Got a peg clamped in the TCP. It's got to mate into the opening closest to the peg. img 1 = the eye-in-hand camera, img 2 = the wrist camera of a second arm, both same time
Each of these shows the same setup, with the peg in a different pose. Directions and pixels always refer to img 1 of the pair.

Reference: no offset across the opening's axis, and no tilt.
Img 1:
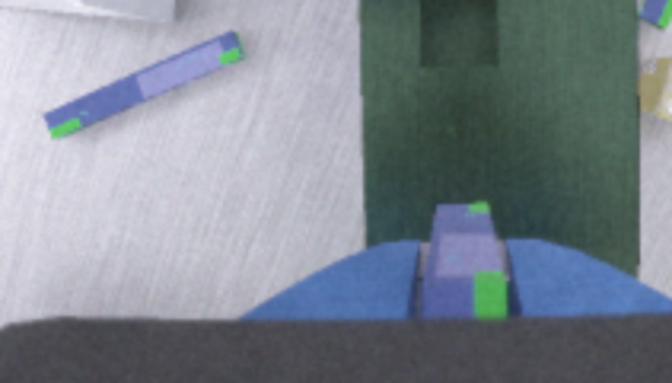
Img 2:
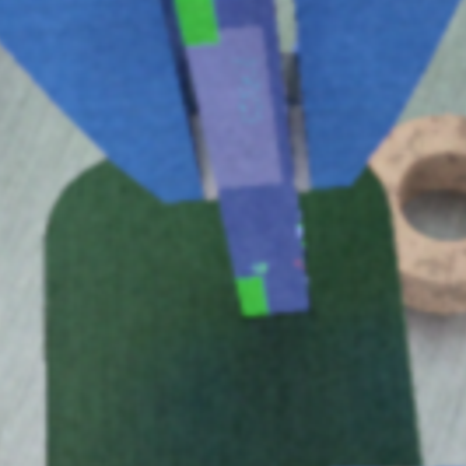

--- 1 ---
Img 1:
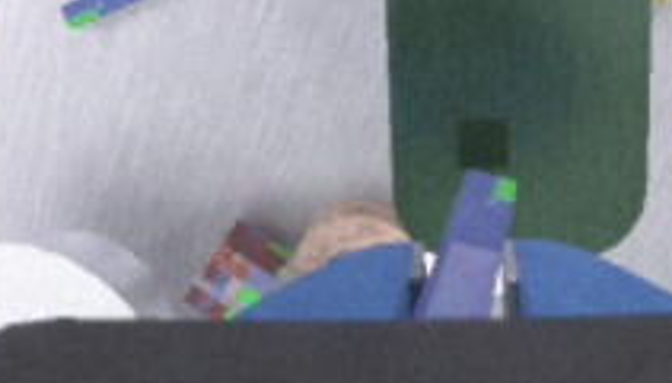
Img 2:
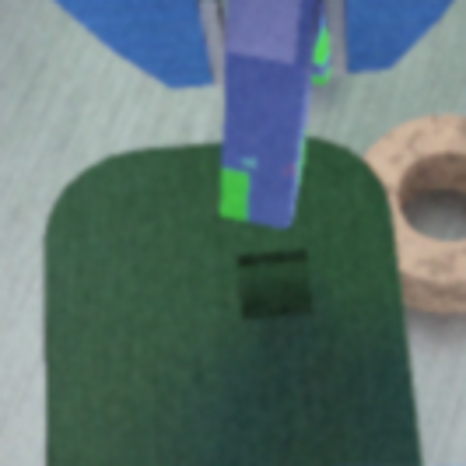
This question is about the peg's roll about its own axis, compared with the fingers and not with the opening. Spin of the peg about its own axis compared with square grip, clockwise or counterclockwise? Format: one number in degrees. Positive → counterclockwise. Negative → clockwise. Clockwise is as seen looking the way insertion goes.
-15
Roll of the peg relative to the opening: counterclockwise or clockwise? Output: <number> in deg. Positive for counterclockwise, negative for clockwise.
-15
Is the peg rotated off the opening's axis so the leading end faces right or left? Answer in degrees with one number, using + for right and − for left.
7
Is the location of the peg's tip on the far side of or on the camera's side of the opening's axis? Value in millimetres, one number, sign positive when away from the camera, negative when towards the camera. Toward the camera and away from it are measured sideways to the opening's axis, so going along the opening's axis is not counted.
5.9
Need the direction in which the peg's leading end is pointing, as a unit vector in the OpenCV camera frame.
[0.13, -0.29, 0.95]
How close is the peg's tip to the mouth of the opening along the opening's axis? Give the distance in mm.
14.4 mm

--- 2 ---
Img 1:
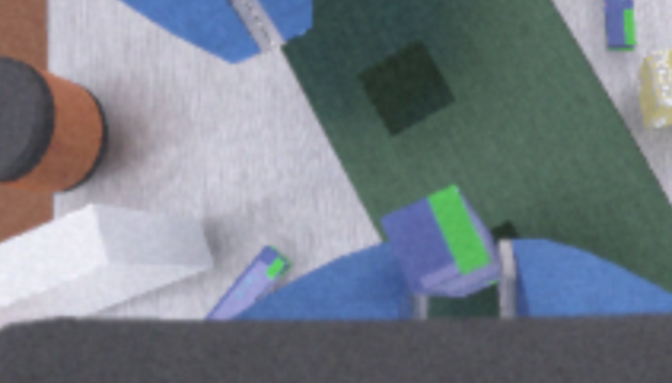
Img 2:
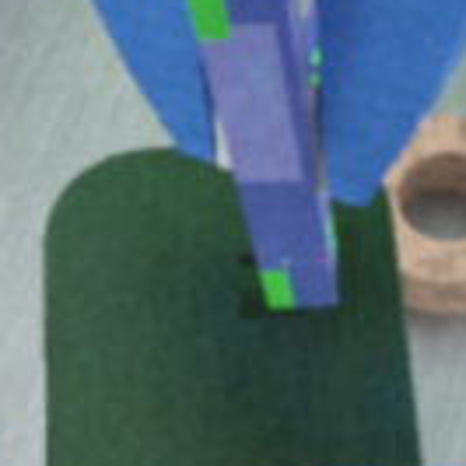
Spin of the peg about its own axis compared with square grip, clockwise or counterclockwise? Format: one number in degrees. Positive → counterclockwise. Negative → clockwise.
23
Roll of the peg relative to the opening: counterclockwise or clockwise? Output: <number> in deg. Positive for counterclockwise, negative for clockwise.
-5
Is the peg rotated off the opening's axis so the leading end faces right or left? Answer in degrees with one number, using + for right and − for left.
-2
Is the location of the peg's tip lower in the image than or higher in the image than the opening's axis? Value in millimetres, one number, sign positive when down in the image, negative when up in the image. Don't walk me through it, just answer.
1.4
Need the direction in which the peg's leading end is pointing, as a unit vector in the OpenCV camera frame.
[0.10, 0.13, 0.99]
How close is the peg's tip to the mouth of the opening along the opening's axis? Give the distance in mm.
2.6 mm

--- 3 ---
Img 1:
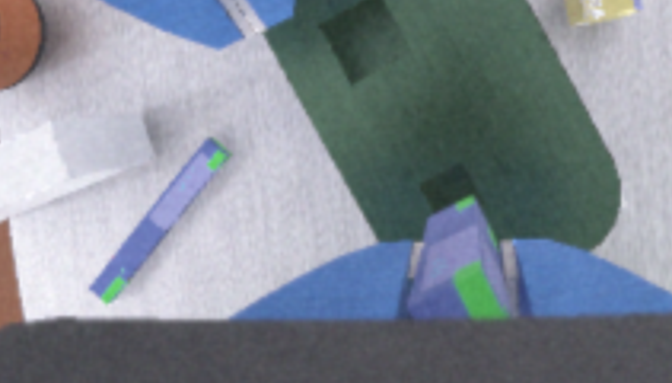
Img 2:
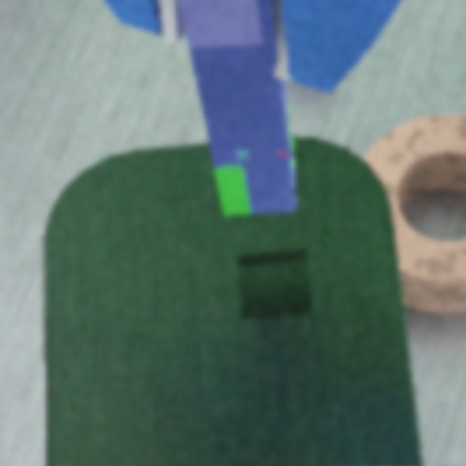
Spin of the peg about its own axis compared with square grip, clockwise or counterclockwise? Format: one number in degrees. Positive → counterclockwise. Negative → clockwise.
26
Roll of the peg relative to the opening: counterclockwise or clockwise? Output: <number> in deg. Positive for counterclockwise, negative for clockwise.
-2
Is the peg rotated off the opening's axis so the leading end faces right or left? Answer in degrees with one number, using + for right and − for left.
0
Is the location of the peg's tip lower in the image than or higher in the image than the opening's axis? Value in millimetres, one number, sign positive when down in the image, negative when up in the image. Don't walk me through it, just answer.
3.4
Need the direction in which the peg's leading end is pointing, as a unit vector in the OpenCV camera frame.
[0.02, -0.10, 1.00]
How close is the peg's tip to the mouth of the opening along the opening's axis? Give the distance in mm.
20.5 mm

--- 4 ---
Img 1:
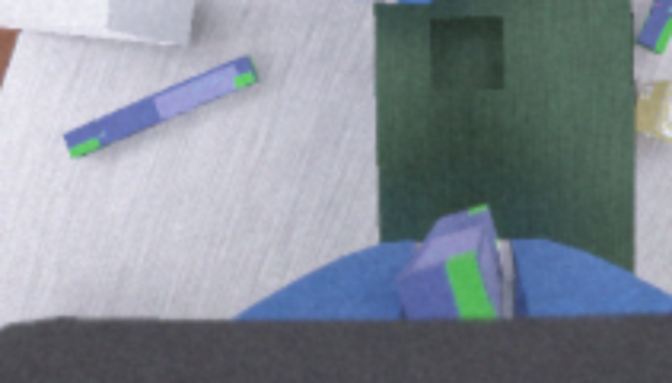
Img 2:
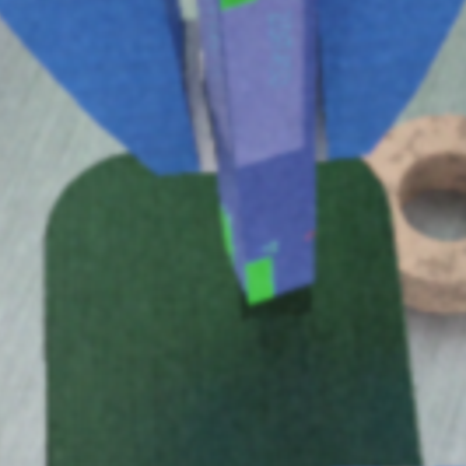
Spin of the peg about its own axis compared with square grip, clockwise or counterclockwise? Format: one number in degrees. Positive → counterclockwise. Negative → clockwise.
16
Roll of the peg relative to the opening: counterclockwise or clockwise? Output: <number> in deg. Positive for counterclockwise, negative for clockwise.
16
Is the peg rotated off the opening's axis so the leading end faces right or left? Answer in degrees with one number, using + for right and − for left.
3
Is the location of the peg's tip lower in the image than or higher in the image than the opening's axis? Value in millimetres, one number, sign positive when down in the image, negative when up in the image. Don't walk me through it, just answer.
-2.7
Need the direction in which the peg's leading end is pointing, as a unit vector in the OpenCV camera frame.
[0.07, -0.05, 1.00]
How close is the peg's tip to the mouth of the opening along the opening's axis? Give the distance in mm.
11.5 mm
